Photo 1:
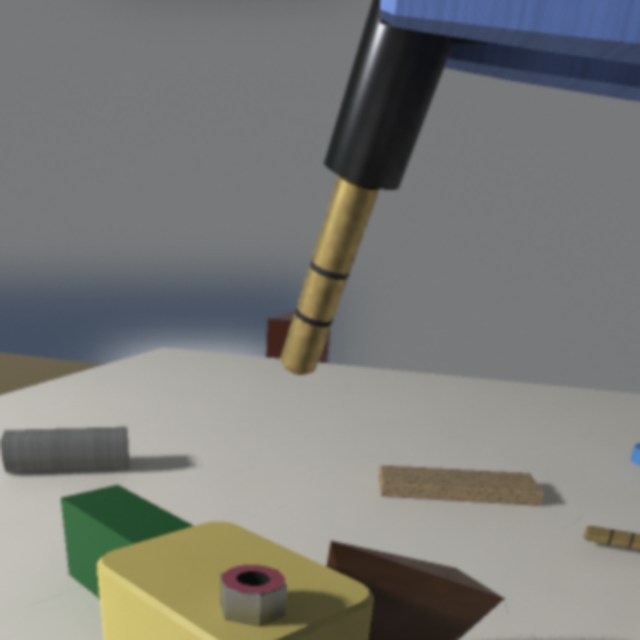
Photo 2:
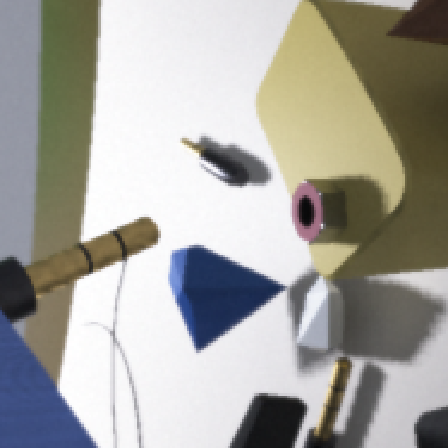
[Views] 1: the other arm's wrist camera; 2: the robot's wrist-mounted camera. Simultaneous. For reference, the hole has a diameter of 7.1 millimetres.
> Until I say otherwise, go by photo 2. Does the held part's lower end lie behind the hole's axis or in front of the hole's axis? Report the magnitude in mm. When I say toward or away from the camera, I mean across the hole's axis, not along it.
5.7 mm in front
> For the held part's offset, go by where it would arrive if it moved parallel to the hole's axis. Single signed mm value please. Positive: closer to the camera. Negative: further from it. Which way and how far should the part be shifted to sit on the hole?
-5.7
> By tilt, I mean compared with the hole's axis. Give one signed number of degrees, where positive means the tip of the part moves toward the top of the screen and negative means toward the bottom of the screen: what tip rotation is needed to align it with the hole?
-17
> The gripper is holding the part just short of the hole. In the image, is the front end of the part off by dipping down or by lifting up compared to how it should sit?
up
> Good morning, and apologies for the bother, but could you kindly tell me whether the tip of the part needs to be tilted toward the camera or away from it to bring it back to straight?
Toward
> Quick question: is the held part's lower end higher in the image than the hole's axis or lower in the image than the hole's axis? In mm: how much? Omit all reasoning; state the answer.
1.9 mm lower
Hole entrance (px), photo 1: (253, 578)
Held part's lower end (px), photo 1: (296, 368)
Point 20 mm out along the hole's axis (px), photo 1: (257, 484)
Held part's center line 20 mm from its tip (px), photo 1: (337, 247)
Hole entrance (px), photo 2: (306, 211)
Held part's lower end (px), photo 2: (153, 229)
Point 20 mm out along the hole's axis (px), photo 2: (232, 215)
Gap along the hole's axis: 41.3 mm
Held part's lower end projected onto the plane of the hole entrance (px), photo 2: (320, 220)
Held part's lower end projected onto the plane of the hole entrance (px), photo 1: (282, 581)
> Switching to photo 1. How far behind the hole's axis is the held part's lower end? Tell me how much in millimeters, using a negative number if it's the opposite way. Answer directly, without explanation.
-0.5
